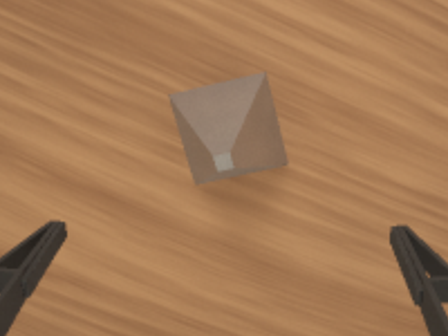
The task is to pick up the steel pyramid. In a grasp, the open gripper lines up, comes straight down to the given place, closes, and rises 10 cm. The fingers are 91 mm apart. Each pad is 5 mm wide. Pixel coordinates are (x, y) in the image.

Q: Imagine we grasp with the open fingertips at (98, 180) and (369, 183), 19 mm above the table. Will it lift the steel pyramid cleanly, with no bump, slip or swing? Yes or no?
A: No
